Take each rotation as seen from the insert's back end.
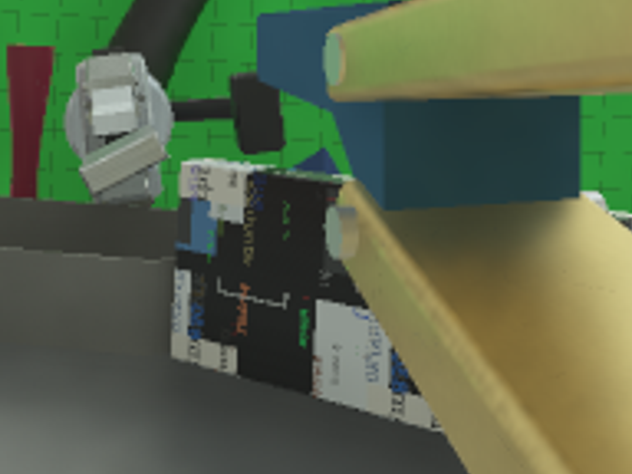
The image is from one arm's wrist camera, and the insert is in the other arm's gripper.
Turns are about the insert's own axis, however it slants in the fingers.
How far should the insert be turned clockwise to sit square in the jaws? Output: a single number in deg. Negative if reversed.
-19
